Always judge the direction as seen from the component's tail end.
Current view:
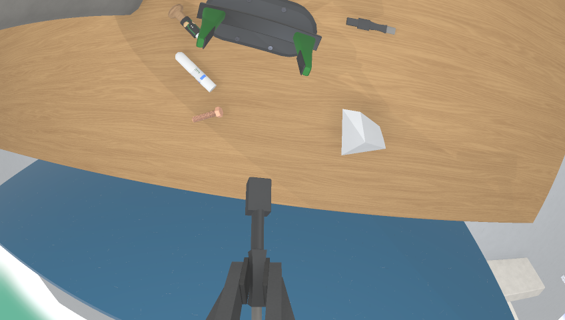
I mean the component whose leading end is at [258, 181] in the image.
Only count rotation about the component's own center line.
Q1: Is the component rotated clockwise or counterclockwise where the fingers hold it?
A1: clockwise

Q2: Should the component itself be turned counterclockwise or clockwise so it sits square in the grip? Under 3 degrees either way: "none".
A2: counterclockwise
